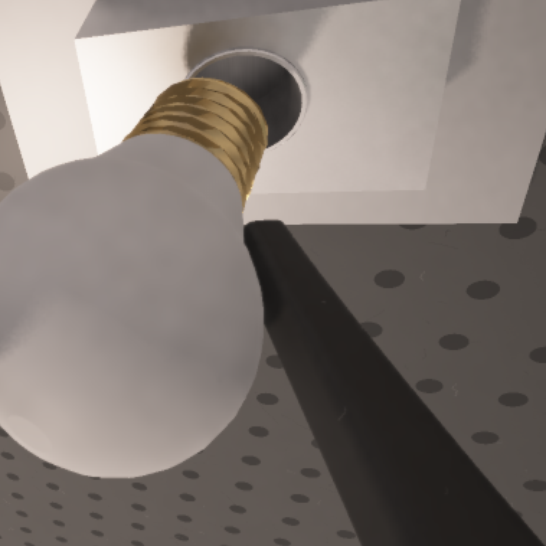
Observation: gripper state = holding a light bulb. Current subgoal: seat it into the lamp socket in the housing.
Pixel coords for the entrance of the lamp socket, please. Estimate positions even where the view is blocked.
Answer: (240, 107)
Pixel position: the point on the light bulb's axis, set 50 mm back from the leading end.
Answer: (114, 287)
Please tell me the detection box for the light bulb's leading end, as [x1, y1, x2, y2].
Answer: [155, 79, 263, 174]
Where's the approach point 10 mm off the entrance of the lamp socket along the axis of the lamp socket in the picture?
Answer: (242, 128)
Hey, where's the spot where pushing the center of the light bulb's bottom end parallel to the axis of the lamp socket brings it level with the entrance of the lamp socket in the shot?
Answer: (206, 95)
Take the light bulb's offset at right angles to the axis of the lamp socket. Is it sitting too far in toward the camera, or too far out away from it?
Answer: Too far in toward the camera
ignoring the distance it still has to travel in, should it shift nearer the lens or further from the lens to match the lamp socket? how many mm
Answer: further from the lens, 4 mm
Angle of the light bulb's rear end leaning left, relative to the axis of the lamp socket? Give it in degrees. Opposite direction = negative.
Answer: +15
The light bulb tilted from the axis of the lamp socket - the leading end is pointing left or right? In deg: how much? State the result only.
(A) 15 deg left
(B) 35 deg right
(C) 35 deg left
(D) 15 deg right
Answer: D
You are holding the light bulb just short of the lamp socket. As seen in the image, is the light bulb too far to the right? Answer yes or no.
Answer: No
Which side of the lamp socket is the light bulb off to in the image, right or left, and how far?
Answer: Left, 7 mm
